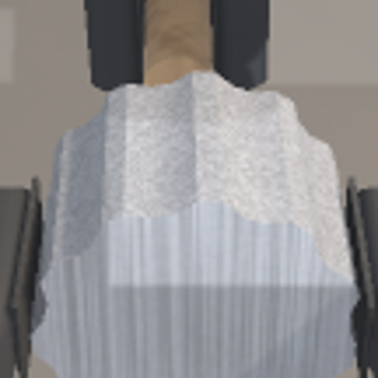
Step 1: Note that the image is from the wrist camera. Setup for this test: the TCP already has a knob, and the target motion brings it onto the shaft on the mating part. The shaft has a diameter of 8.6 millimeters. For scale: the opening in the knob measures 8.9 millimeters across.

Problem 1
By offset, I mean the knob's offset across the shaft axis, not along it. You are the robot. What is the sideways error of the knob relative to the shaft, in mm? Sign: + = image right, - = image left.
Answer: +1.6 mm

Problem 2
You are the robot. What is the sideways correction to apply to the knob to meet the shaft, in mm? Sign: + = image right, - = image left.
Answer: -1.6 mm

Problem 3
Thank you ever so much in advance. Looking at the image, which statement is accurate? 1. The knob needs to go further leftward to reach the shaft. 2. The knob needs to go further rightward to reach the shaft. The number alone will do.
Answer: 1
